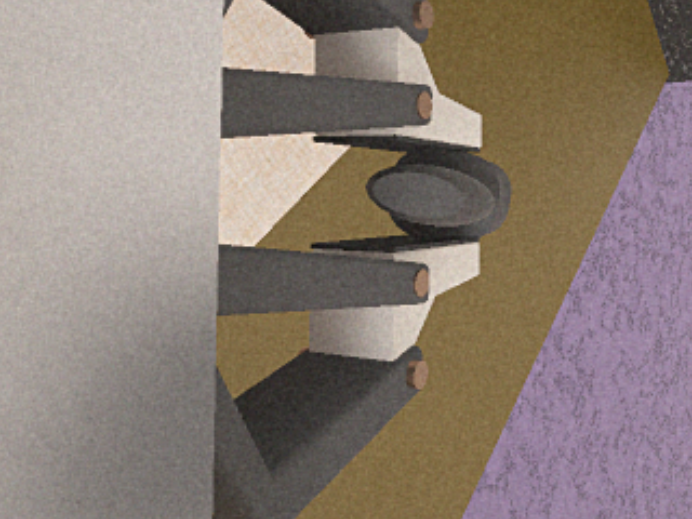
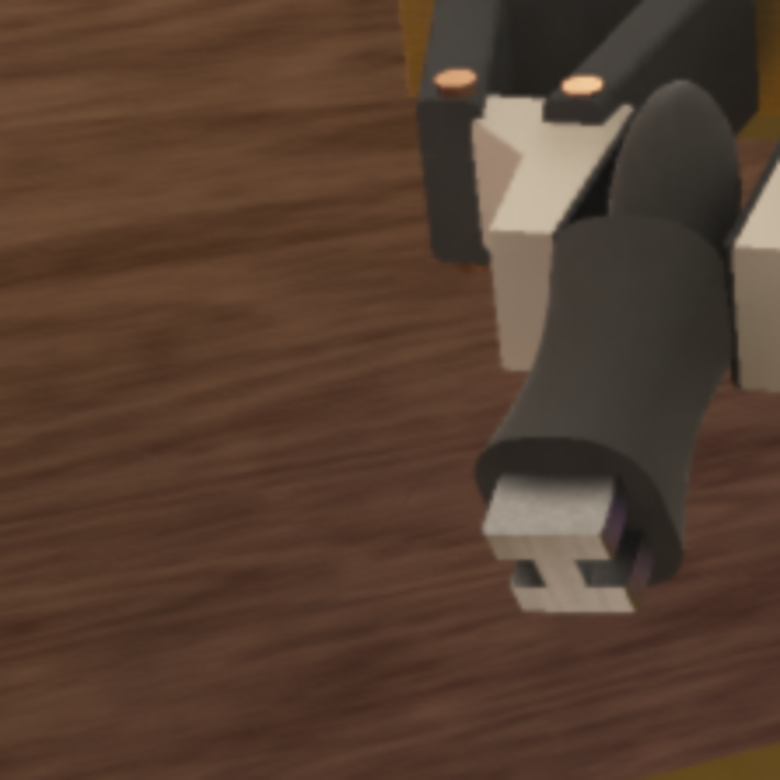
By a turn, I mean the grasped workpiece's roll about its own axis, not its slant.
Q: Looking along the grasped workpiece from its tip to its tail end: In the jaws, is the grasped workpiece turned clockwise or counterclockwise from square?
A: Counterclockwise
